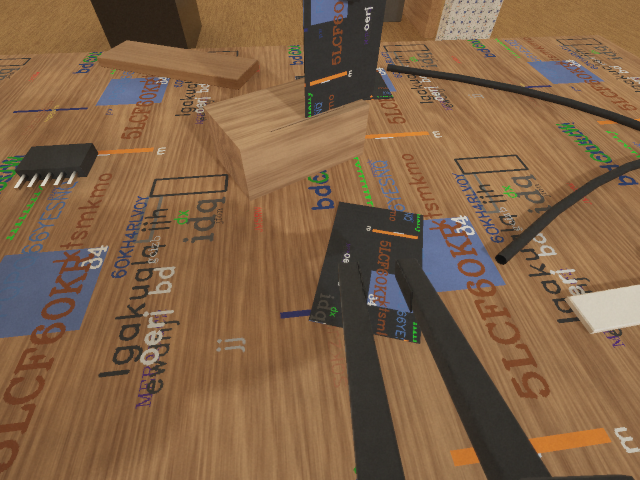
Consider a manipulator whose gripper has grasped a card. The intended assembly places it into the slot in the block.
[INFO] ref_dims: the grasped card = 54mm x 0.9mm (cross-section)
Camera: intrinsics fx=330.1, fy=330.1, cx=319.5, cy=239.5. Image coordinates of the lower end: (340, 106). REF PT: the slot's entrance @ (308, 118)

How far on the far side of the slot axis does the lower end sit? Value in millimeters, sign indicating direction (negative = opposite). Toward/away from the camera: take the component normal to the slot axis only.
+13.0
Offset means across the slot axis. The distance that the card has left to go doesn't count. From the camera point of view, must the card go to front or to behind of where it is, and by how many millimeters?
To front, 13.0 mm
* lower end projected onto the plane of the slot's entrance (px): (340, 108)
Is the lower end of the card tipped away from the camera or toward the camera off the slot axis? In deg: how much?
0 degrees
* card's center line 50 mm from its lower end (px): (346, 16)
